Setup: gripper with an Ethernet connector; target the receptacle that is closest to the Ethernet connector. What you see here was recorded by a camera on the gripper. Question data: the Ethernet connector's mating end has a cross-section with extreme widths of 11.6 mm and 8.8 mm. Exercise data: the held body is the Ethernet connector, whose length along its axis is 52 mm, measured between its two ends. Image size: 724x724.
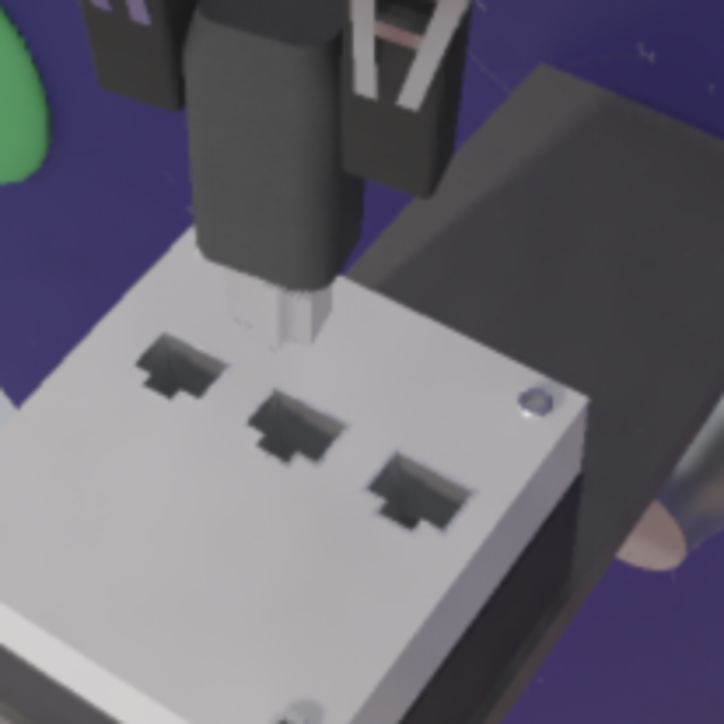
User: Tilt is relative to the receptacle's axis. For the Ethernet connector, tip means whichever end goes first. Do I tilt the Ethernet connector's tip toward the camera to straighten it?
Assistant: Yes.

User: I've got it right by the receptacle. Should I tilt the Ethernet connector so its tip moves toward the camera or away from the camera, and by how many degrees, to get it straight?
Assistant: Tip toward the camera, 2.5°

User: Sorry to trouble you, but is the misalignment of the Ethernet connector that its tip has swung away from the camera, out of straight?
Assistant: Yes

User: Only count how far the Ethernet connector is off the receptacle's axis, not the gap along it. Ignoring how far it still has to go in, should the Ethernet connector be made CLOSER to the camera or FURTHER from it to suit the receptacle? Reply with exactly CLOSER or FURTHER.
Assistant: CLOSER

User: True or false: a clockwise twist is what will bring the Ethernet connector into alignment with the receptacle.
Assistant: True

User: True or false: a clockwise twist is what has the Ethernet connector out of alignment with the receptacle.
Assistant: False

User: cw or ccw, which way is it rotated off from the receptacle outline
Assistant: ccw

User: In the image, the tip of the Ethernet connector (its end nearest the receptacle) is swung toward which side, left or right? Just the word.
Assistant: left
